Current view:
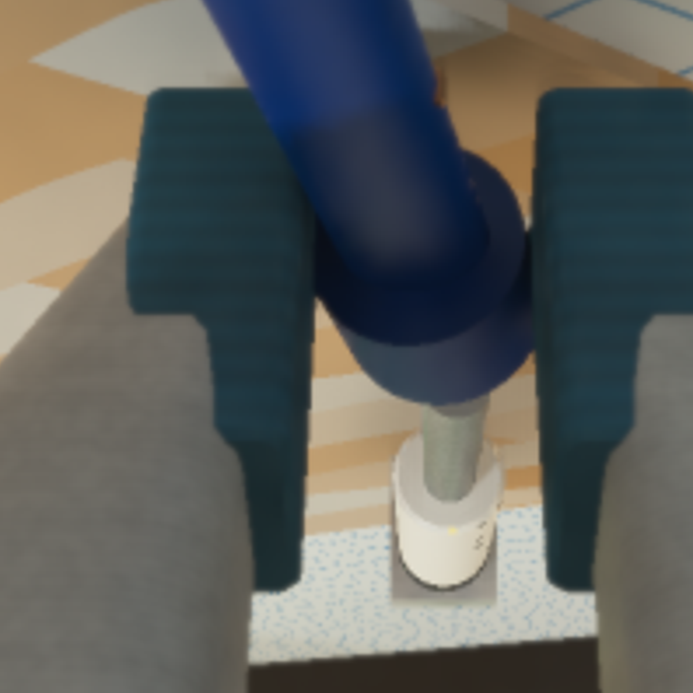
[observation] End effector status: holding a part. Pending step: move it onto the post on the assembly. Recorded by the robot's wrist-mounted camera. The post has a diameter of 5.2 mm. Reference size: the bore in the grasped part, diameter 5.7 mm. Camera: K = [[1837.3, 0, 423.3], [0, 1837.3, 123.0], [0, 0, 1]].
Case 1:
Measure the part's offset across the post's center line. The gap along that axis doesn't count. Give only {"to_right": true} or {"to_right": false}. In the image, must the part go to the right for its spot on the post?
{"to_right": true}
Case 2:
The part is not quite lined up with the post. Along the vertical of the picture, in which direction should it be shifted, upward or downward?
Upward
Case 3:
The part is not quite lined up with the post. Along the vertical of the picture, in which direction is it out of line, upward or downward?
Downward
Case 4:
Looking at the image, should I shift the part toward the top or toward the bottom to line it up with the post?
Shift it toward the top of the image.
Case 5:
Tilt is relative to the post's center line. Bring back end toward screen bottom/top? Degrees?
Toward screen bottom, 7°
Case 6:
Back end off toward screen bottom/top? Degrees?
Toward screen top, 7°
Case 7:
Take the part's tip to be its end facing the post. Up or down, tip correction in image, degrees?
Up 7°
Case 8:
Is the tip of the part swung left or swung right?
It's swung right.
